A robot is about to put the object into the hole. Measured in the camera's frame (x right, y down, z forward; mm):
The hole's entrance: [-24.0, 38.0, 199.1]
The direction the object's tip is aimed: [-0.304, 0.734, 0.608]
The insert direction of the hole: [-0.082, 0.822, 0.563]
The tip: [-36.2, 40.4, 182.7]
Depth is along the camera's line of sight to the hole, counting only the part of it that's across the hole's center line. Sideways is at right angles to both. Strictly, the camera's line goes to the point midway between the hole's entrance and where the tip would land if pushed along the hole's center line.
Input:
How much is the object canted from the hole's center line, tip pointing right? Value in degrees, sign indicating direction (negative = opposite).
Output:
-12
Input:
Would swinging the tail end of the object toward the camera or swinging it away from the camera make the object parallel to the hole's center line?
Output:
away
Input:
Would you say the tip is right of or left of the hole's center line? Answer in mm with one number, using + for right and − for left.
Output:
-14.7
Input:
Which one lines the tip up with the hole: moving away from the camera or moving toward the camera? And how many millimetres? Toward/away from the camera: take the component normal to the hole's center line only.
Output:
13.0 mm away
